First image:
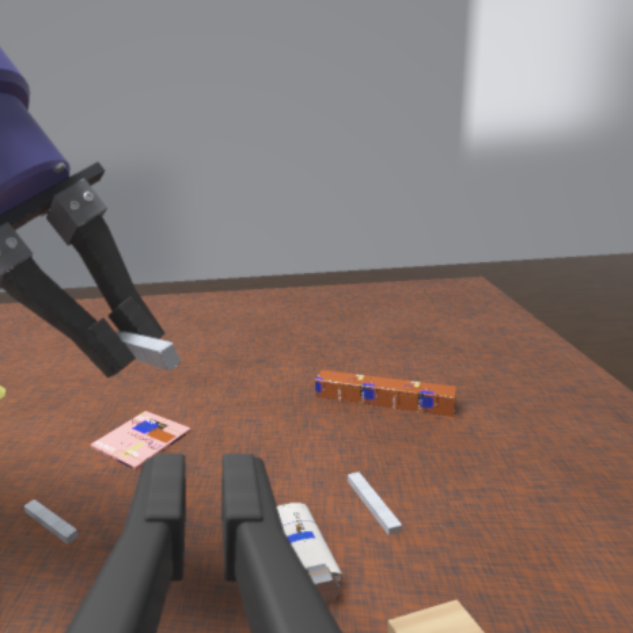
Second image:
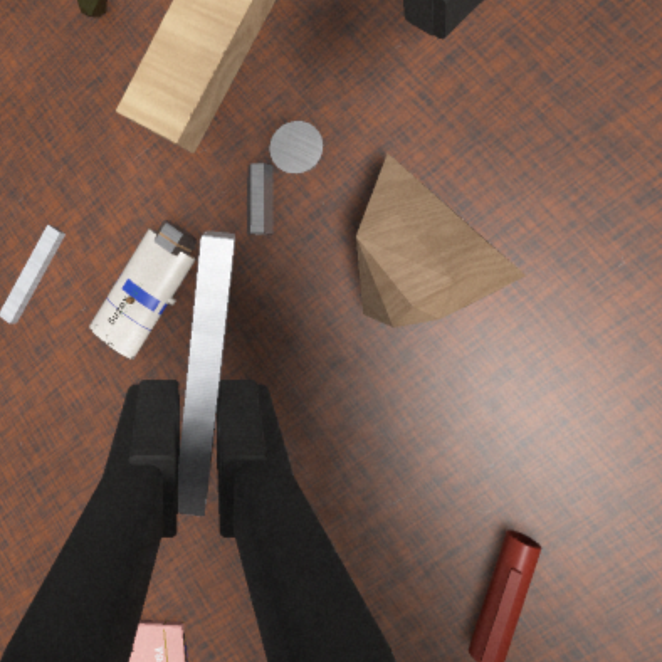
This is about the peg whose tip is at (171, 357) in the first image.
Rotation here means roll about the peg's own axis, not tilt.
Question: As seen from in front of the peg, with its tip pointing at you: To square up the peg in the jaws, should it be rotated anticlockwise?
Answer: Yes
